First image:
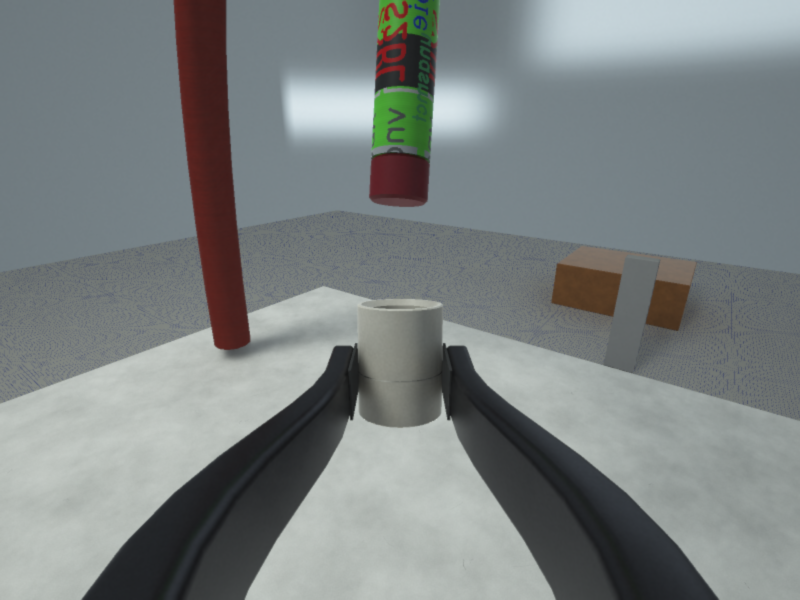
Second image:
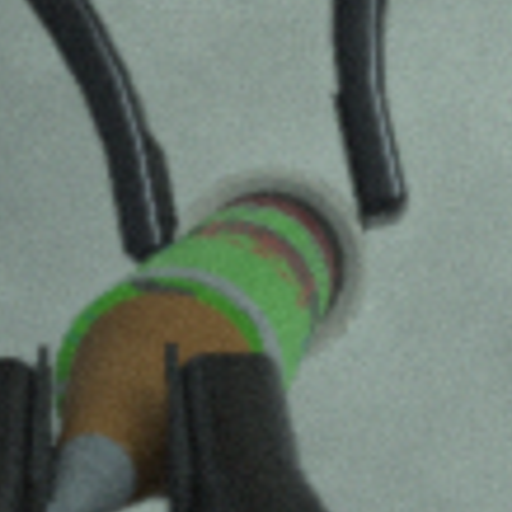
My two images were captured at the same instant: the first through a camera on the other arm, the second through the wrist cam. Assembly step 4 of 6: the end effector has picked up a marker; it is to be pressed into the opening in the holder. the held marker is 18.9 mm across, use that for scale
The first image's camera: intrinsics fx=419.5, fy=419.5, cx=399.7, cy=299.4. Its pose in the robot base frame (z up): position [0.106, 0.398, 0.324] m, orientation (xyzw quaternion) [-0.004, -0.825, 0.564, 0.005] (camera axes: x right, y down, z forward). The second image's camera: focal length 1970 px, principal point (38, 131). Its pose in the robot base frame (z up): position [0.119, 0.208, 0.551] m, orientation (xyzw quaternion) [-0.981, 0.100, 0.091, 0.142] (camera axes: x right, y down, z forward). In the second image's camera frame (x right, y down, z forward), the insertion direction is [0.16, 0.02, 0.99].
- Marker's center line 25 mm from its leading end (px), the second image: (240, 295)
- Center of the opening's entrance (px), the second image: (268, 267)
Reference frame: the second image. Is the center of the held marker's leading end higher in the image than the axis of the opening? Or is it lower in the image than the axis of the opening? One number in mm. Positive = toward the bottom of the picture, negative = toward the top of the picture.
-1
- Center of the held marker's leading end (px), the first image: (398, 202)
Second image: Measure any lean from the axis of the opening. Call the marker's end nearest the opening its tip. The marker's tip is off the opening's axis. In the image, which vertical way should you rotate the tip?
Down
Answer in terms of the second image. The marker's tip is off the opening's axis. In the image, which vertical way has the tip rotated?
Up
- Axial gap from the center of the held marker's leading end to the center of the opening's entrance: 33 mm
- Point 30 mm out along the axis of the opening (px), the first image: (400, 212)
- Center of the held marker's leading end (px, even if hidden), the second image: (260, 270)
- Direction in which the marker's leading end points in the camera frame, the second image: [0.20, -0.04, 0.98]
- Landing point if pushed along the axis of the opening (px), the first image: (398, 304)
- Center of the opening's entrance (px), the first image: (400, 303)
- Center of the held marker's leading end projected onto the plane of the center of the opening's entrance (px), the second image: (270, 258)
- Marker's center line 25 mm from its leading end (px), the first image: (402, 123)
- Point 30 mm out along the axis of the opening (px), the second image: (258, 279)
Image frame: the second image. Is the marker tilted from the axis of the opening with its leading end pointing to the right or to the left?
Right
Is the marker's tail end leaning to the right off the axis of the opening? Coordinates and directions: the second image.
No
